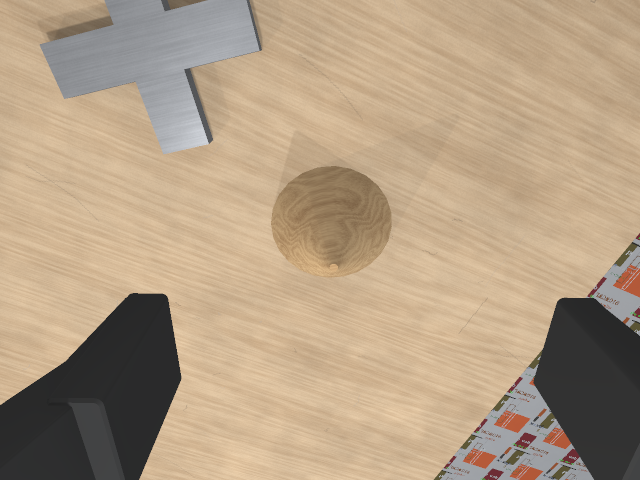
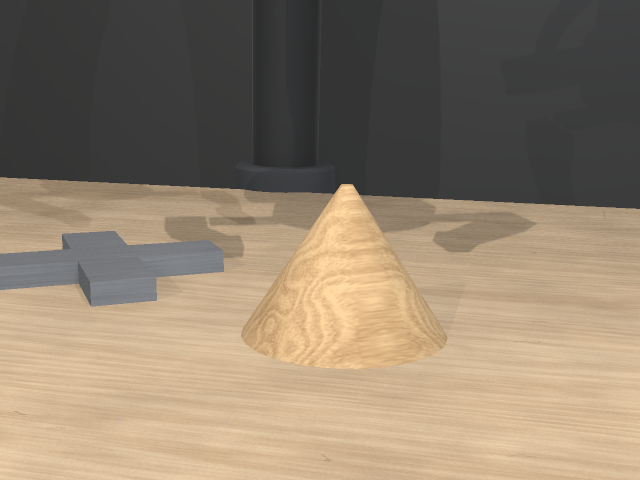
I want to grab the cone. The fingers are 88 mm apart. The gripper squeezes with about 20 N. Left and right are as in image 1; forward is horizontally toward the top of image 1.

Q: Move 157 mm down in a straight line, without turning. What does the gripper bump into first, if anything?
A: Nothing
